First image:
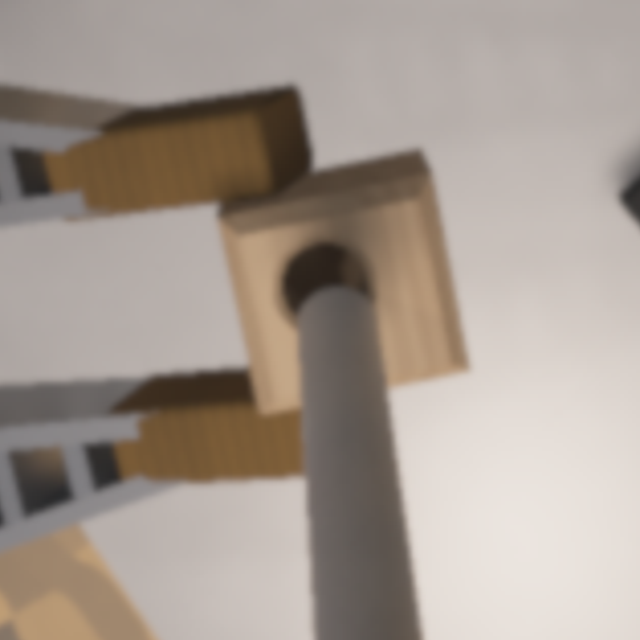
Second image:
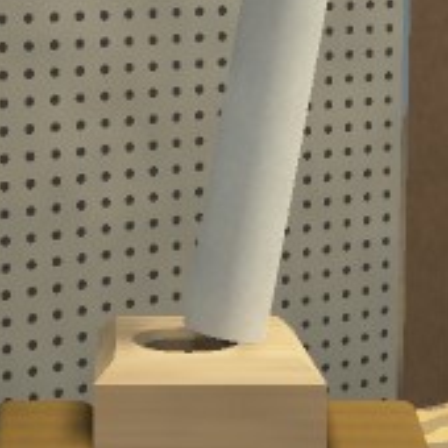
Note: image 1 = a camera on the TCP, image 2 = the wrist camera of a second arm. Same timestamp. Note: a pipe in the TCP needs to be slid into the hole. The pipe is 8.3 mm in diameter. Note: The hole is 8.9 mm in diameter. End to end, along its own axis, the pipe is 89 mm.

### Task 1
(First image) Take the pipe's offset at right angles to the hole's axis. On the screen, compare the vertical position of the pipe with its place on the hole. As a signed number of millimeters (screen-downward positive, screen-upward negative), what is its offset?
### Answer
+3.7 mm
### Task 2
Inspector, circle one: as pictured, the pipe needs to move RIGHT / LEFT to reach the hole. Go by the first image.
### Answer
Left
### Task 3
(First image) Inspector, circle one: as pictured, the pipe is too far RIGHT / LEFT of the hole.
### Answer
Right
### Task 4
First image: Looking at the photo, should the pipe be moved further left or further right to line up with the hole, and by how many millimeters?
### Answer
Further left, 1.3 mm
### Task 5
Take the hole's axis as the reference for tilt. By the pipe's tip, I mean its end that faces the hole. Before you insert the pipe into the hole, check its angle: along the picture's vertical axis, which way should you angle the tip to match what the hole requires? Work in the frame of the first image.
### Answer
Down
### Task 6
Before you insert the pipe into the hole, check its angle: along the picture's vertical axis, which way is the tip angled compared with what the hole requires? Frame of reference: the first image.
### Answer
Up
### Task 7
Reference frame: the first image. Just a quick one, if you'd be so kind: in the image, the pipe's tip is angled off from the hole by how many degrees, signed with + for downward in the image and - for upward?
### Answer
-10°
